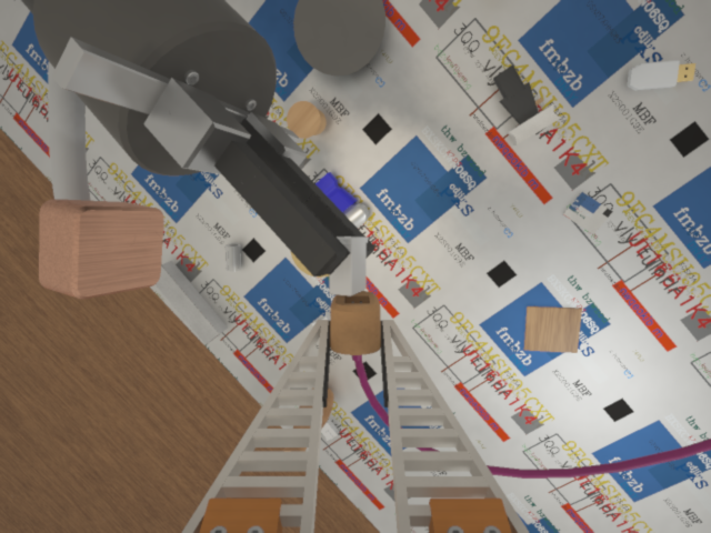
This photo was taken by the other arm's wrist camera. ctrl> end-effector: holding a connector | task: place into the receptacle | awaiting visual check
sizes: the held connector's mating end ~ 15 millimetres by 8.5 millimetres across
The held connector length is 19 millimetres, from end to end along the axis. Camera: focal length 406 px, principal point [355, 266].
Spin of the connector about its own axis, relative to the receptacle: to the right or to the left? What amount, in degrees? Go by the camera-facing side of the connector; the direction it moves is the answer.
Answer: left, 20.9 deg

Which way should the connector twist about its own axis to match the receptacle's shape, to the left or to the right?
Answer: right

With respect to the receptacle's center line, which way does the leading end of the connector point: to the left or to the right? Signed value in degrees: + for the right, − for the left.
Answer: 0.0

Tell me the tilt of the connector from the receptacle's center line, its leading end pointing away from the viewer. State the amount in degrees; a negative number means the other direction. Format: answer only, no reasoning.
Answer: 0.1

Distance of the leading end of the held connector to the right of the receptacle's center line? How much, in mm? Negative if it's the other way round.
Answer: -3

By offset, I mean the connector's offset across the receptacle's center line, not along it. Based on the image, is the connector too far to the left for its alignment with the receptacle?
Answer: Yes

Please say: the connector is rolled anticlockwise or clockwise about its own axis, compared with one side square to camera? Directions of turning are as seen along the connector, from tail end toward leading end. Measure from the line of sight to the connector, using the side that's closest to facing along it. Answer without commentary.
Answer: clockwise
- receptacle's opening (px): [356, 299]
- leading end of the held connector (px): [348, 291]
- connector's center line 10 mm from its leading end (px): [348, 264]
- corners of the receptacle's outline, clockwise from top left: [344, 295], [368, 295], [370, 303], [343, 303]
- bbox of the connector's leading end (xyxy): [328, 288, 366, 296]
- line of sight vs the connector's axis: 80.4 deg
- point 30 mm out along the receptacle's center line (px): [356, 214]
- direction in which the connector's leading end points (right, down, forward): [0.00, 0.99, 0.11]
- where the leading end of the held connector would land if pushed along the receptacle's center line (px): [348, 298]
